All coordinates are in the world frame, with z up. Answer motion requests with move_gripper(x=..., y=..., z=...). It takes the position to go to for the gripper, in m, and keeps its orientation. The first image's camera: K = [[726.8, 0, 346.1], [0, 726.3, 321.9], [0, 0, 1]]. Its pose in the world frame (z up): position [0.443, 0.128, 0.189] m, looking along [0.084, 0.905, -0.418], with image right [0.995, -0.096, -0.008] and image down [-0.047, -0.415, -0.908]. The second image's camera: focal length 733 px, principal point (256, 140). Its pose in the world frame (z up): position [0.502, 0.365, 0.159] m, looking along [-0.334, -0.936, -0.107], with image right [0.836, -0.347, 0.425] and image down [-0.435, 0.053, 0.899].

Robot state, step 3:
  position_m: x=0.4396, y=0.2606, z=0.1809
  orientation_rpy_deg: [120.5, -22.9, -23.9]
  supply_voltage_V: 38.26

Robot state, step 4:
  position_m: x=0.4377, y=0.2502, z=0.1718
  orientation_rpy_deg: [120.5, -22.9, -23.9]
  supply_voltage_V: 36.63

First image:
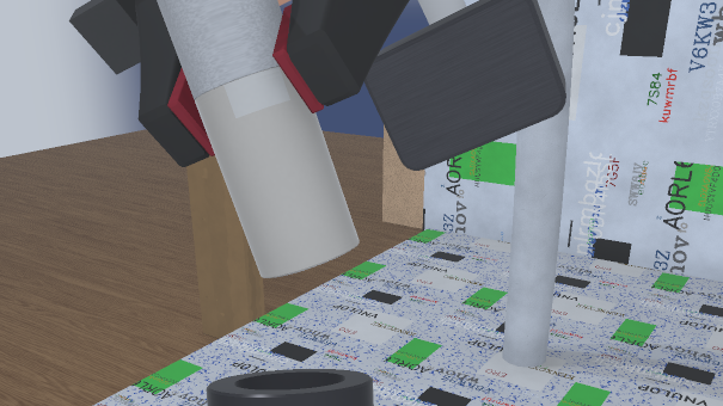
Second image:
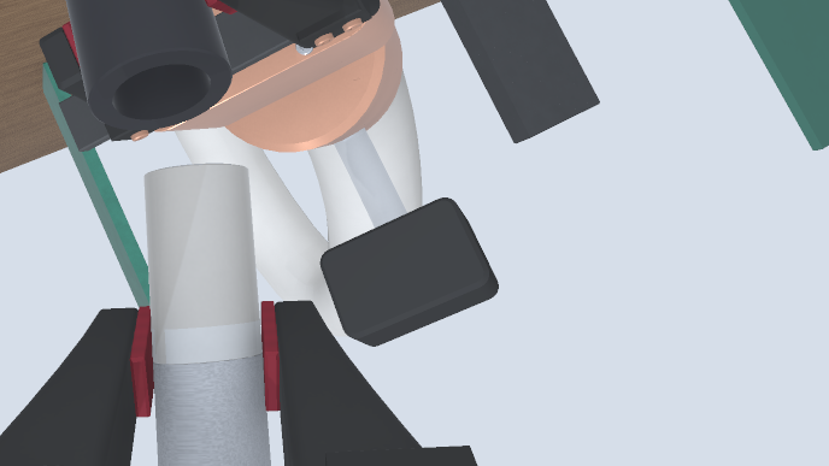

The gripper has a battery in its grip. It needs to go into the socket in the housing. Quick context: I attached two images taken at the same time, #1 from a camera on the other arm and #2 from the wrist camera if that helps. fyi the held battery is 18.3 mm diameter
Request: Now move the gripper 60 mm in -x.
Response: move_gripper(x=0.3777, y=0.2502, z=0.1718)
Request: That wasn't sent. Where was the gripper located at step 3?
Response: x=0.4396, y=0.2606, z=0.1809
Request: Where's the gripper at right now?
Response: x=0.4377, y=0.2502, z=0.1718
